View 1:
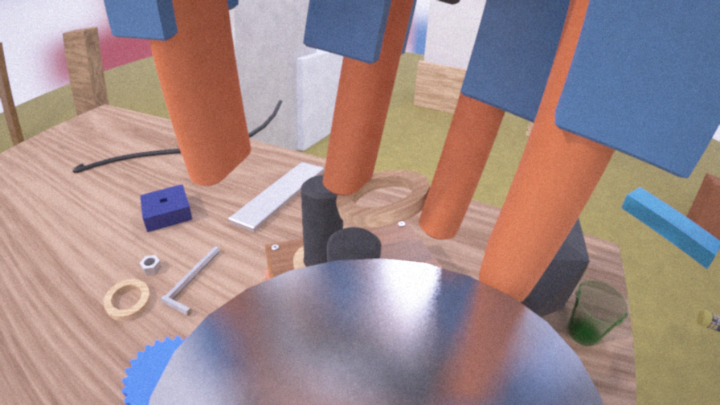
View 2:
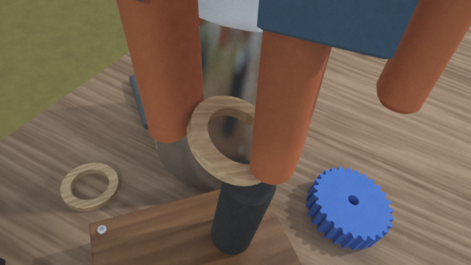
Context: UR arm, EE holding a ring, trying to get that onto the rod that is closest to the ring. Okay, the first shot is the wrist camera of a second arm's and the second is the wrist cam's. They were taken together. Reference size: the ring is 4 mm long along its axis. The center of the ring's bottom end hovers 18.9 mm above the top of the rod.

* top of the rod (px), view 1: (354, 240)
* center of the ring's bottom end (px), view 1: (384, 201)
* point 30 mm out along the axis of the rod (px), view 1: (358, 170)
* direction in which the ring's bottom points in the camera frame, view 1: [0.23, 0.86, 0.46]
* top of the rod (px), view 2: (251, 178)
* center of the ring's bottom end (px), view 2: (233, 141)
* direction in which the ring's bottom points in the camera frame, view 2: [-0.43, 0.56, 0.71]
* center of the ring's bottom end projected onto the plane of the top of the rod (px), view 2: (225, 173)
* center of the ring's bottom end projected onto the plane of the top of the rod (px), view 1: (380, 243)

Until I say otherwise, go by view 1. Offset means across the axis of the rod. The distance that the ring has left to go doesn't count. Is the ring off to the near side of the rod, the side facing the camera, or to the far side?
near

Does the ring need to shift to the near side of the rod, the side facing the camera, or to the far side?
far

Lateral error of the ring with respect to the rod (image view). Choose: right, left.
Right

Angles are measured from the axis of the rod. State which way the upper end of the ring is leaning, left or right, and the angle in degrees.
Left, 16 degrees

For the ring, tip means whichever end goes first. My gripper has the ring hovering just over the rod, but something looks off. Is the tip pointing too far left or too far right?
Too far right.

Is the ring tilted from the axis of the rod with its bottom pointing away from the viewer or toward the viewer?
toward
